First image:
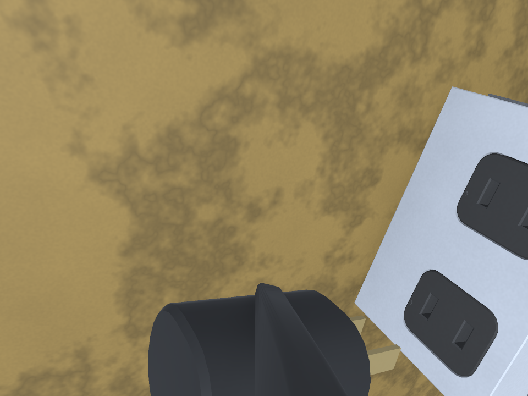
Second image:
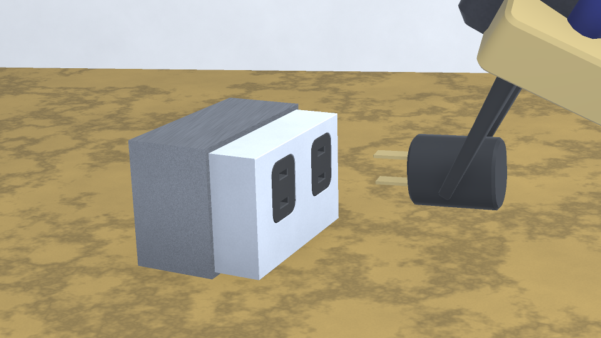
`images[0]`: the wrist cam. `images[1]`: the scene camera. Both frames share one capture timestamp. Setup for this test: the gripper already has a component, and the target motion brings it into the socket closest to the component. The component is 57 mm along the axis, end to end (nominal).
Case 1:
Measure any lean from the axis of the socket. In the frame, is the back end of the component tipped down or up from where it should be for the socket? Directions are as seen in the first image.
down

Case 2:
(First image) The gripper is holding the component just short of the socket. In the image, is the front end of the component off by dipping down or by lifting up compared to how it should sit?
up

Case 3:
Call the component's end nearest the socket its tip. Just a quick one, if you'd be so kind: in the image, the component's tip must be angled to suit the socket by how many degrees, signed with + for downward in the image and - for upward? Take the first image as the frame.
+4°

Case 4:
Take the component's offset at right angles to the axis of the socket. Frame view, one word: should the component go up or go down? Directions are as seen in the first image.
up

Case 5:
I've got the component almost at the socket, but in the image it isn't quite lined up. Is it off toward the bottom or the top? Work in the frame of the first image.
bottom

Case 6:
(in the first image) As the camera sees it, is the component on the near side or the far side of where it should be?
the far side

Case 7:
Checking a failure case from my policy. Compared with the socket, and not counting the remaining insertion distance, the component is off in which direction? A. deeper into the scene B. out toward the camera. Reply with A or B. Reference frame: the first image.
A

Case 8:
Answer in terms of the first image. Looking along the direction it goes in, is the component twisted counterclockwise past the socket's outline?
Yes.

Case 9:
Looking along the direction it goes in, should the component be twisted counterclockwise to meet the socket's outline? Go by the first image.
No.

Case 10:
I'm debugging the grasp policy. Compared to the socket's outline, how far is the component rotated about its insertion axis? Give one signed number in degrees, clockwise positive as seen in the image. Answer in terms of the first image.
-5°
